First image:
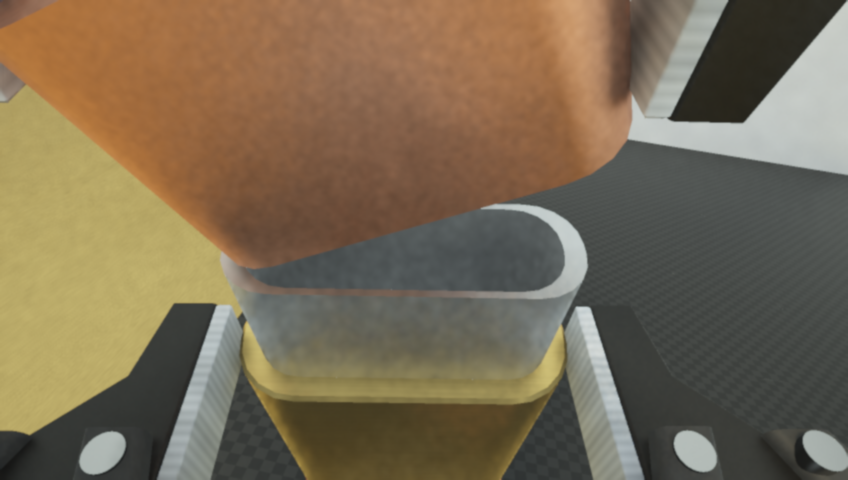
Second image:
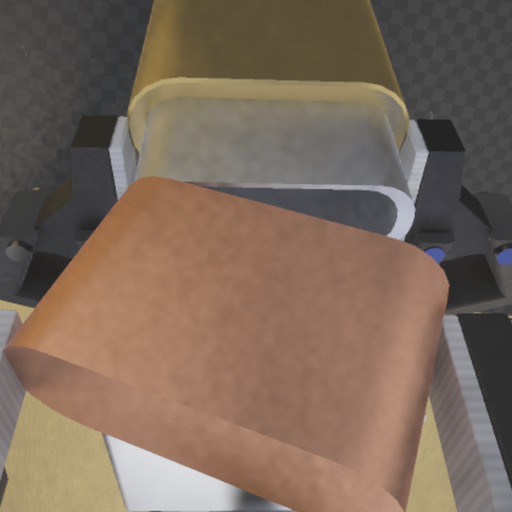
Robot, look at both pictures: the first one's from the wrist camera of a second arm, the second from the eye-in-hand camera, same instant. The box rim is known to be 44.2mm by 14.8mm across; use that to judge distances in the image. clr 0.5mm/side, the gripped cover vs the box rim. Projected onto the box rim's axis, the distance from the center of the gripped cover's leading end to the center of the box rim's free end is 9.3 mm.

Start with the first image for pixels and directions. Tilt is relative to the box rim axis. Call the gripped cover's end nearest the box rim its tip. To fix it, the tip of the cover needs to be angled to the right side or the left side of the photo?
It needs to be angled to the left side.
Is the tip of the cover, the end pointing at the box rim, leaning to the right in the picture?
Yes
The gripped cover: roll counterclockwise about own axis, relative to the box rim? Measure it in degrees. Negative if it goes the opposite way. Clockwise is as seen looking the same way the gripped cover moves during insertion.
3
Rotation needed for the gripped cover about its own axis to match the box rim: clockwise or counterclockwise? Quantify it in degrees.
3° clockwise
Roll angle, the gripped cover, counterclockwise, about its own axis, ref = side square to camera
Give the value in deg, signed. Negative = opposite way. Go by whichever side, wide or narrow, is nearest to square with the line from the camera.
-17
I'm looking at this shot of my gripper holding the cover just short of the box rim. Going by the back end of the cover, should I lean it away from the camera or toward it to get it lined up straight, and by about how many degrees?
Away from the camera, 2°
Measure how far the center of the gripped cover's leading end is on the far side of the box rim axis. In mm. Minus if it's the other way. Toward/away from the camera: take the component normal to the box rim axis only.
3.3
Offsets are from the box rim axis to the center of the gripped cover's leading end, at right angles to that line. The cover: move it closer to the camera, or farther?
Closer
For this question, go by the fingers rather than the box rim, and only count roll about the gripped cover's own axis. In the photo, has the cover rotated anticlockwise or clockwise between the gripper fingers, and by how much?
It has rotated 3° anticlockwise between the fingers.
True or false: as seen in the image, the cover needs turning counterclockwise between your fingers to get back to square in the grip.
False
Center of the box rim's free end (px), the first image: (405, 245)
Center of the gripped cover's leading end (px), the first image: (405, 169)
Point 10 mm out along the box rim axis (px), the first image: (405, 185)
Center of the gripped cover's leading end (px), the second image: (275, 249)
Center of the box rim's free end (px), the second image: (272, 218)
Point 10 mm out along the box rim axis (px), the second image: (275, 268)
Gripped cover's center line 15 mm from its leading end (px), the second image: (234, 336)
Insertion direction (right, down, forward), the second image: [-0.01, -0.72, 0.70]
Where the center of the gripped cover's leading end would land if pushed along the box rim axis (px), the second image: (273, 203)
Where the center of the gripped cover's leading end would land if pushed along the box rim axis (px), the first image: (405, 225)
